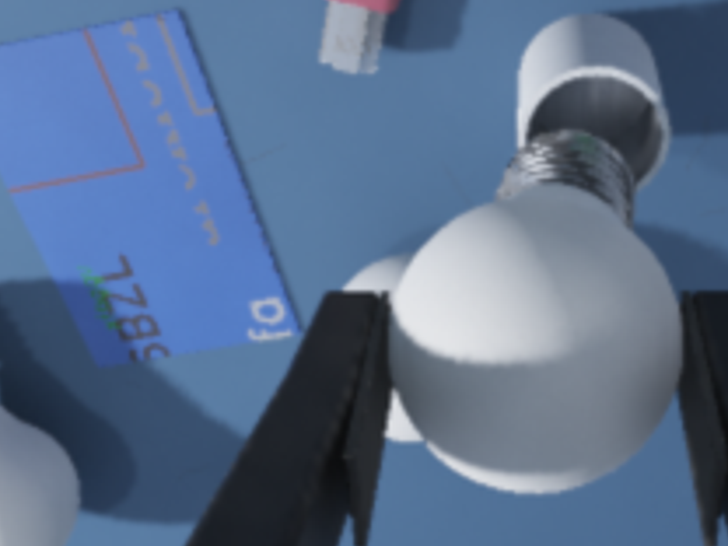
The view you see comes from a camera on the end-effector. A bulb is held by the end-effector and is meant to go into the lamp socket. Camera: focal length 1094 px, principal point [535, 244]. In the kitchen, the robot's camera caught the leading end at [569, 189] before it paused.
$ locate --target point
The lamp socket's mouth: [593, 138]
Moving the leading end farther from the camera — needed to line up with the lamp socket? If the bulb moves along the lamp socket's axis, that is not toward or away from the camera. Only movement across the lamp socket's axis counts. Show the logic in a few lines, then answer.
Leading end at [569, 189], lamp socket at [593, 138]
Gap along the axis ≈ 10.8 mm
Pushed straight in, it lands at [567, 164]
Its miss has a component of 23.2 px farther from the camera
Scale that way ≈ 4.56 px/mm
Offset = 23.2 / 4.56 = 5.1 mm
=> no
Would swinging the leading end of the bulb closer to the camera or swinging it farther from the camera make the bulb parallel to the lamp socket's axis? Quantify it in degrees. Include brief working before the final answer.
If it were straight, the bulb would be seen about 28° from end-on
It's seen about 25° from end-on
Its rear end leans 28 - 25 = 3° closer to the camera, so its leading end points farther from the camera
=> 3° closer
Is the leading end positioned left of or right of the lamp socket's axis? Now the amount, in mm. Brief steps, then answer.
Leading end at [569, 189], lamp socket at [593, 138]
Gap along the axis ≈ 10.8 mm
Pushed straight in, it lands at [567, 164]
Its miss has a component of 28.0 px left
Scale that way ≈ 5.06 px/mm
Offset = 28.0 / 5.06 = 5.5 mm
=> 5.5 mm left
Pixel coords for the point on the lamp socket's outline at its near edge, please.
[589, 74]
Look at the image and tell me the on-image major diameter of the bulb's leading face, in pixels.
123
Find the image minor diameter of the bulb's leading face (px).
111
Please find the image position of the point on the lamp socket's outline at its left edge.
[525, 144]
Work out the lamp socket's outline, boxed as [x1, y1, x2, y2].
[525, 74, 662, 198]
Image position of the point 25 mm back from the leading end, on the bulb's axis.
[555, 251]
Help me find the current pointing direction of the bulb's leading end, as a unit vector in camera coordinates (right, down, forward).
[0.12, -0.46, 0.88]
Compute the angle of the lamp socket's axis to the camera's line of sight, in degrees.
26
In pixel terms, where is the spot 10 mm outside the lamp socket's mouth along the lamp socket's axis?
[596, 161]
